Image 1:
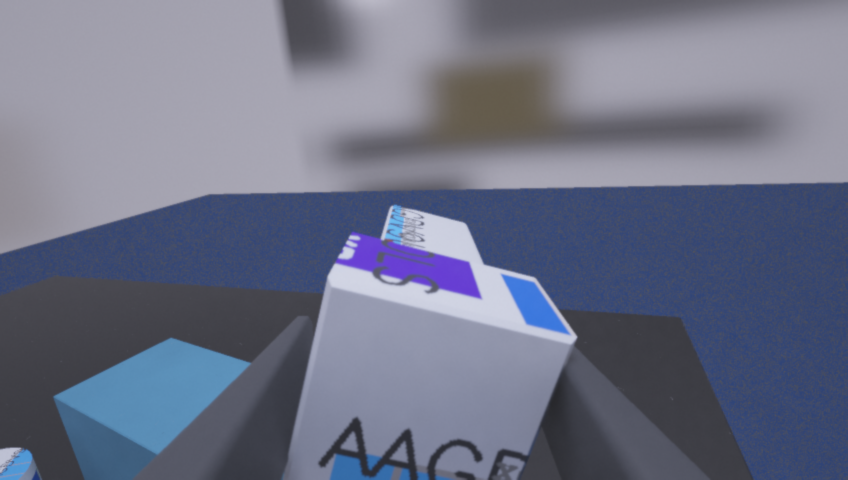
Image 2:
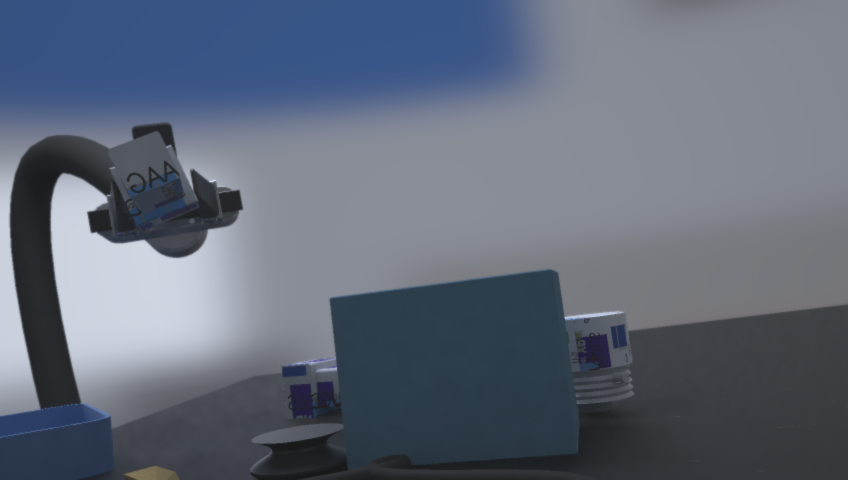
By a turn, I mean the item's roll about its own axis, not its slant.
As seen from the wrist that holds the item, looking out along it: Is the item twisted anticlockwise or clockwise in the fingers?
Clockwise
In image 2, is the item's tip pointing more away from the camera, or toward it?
Toward
